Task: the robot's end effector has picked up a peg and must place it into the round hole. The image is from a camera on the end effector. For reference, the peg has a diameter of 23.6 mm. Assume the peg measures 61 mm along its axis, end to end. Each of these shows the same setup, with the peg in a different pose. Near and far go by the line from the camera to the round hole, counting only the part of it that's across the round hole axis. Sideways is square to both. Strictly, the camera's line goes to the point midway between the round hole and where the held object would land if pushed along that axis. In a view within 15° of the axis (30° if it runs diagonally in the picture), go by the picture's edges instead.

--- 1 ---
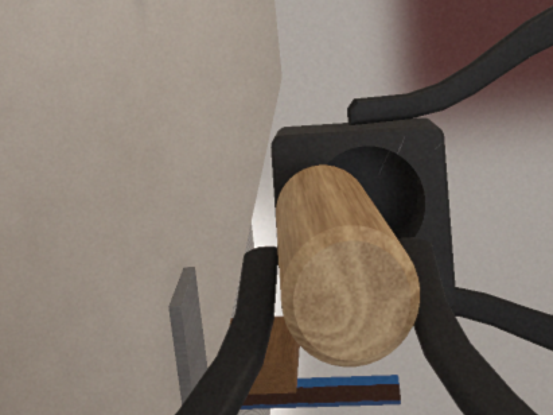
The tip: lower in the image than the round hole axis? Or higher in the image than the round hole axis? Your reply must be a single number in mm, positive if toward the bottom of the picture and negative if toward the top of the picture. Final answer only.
1.4
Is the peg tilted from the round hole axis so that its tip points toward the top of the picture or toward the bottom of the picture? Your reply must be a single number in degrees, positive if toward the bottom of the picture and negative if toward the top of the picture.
0
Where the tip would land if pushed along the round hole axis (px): (322, 208)

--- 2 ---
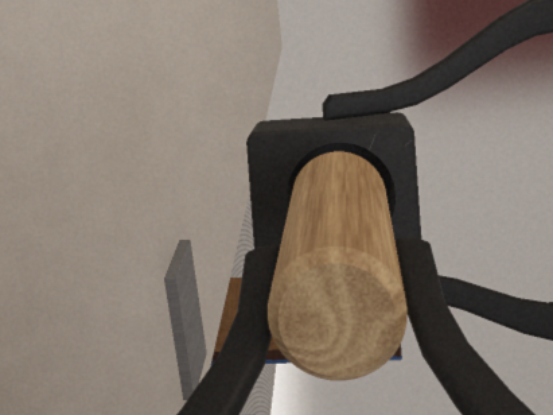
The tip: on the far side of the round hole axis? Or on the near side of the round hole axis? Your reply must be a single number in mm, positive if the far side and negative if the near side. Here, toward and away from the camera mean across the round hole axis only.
-2.9
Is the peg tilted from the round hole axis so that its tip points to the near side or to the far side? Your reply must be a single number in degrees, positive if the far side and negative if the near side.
-3
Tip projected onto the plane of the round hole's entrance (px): (338, 186)

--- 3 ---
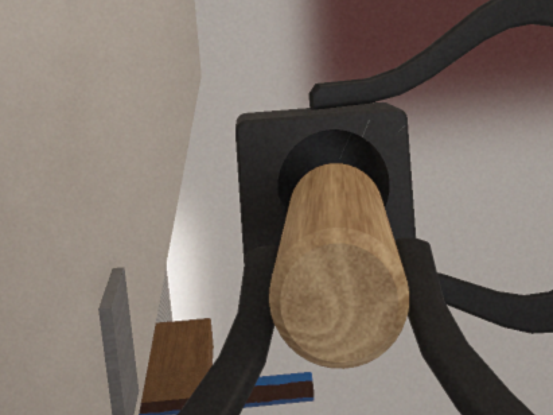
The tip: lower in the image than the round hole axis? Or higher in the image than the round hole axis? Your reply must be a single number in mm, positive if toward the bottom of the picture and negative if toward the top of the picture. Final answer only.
5.2
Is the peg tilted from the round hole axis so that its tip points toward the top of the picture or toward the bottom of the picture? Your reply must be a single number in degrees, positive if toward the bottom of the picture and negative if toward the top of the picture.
0
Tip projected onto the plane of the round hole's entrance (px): (335, 206)

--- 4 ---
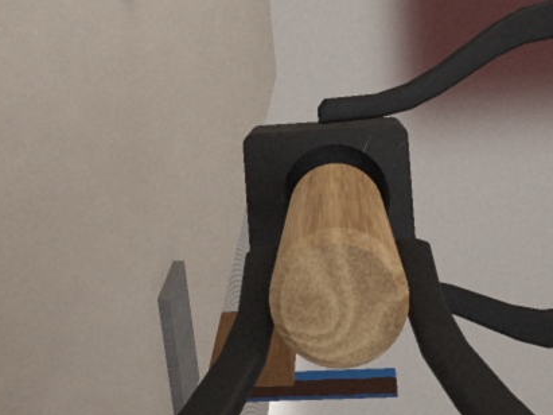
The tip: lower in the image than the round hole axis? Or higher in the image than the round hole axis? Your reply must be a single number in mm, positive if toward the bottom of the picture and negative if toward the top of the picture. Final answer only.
0.0
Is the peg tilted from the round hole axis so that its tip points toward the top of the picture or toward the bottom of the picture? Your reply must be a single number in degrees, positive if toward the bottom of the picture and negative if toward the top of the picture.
0
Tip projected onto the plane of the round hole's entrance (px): (335, 198)

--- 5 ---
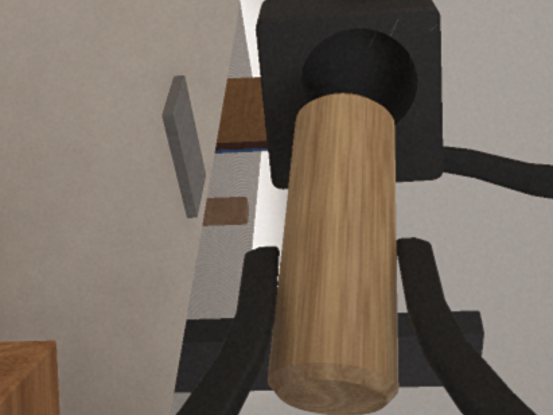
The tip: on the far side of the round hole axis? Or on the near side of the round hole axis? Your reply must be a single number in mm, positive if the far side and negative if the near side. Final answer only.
5.4
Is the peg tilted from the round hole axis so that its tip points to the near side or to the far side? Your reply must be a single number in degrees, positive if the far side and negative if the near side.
-27
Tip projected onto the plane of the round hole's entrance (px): (343, 105)

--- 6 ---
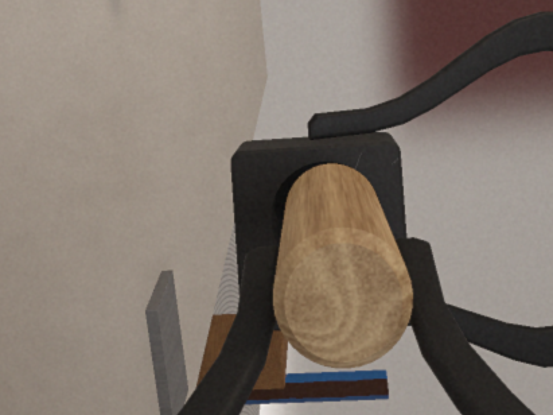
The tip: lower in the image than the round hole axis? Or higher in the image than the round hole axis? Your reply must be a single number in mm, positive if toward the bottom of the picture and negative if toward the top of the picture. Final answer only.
-3.6
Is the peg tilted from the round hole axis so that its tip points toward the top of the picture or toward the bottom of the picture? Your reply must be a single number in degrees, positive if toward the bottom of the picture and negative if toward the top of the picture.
0
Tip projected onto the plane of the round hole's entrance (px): (331, 203)

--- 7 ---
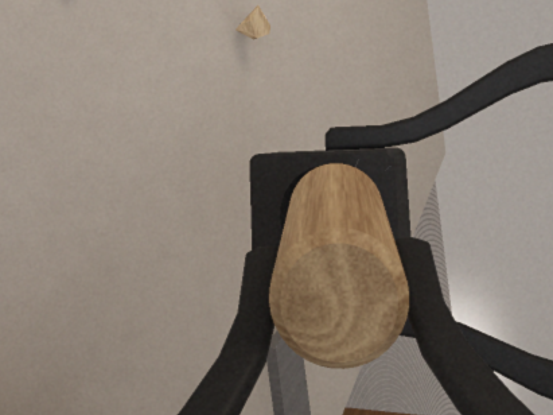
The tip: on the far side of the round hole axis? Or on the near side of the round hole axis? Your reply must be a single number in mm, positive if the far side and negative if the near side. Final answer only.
-11.2
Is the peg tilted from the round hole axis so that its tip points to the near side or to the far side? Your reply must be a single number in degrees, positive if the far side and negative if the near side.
13
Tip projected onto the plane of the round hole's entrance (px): (359, 199)

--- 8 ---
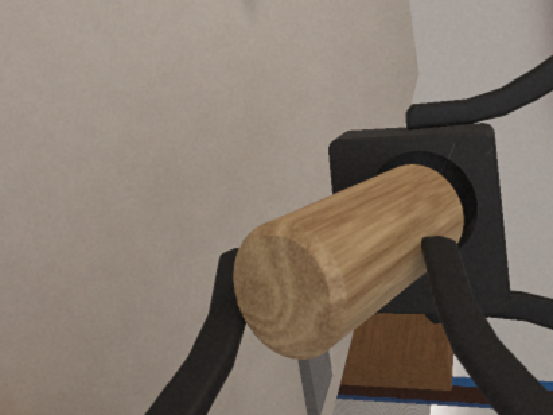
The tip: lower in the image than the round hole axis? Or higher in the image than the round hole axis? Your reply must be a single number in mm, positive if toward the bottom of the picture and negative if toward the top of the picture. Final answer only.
-2.1
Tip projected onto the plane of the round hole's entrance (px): (424, 198)
